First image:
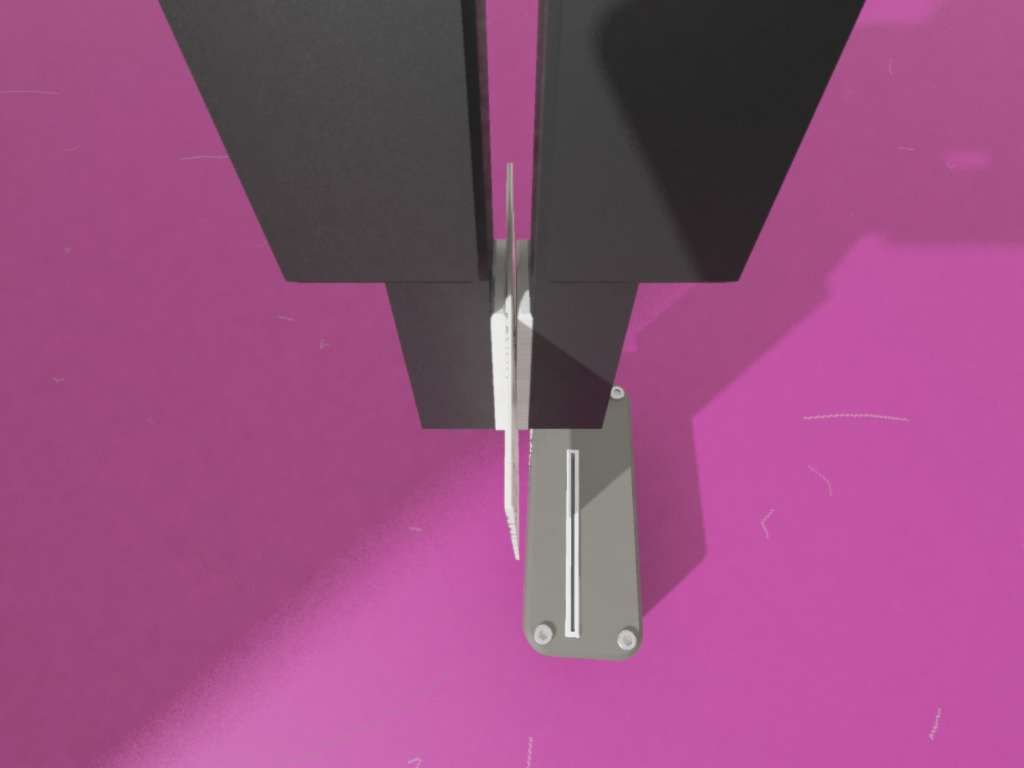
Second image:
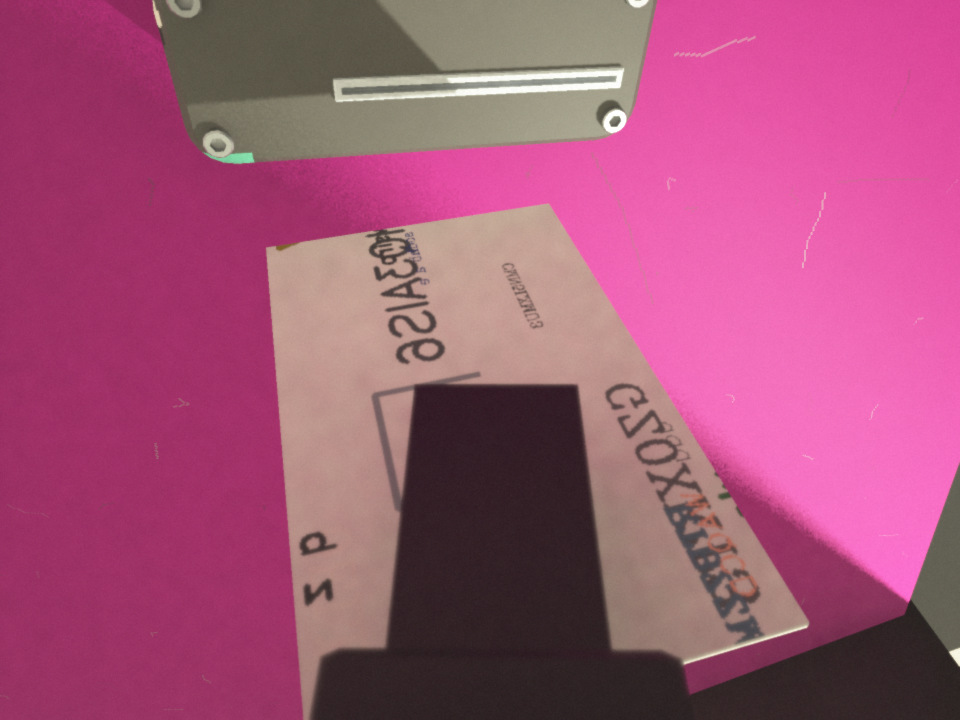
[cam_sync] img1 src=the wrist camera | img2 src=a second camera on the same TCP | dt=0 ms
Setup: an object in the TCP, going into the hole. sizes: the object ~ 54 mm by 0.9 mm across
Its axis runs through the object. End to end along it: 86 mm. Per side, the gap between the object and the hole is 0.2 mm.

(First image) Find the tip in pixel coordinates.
(517, 463)

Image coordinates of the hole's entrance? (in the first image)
(573, 535)

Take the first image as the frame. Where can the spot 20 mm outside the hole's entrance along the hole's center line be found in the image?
(581, 525)

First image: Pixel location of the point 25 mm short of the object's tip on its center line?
(515, 439)

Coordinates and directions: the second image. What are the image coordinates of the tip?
(412, 226)

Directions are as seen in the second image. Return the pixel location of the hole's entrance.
(484, 84)

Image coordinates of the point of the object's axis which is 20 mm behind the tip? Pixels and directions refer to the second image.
(435, 292)

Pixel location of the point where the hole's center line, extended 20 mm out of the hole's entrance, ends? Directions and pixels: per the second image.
(512, 130)

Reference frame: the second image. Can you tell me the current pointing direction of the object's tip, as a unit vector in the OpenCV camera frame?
[-0.26, -0.69, 0.67]

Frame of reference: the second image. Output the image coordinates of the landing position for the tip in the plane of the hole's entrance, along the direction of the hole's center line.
(399, 180)

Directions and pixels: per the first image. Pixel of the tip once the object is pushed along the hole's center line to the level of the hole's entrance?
(516, 478)

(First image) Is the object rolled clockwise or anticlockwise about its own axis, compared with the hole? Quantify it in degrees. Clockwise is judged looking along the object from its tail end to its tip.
3.3 degrees anticlockwise

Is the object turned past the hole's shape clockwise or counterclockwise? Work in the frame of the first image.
counterclockwise

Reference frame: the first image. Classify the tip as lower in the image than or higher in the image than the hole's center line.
higher

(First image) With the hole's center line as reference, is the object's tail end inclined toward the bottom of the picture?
yes

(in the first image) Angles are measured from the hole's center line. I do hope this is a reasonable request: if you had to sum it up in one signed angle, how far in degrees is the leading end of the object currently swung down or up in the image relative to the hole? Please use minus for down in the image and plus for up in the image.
+1.9°

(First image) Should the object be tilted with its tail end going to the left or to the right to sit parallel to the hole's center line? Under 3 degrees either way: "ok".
ok

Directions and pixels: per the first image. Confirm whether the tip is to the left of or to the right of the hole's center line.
left

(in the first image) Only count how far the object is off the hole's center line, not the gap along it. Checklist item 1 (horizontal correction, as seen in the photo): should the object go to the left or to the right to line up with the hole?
Right

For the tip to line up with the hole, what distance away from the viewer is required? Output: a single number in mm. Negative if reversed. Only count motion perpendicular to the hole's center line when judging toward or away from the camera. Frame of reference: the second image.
-11

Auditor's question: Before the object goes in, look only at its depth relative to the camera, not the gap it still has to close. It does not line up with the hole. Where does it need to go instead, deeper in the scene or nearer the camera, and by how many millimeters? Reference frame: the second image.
Nearer the camera, 11 mm
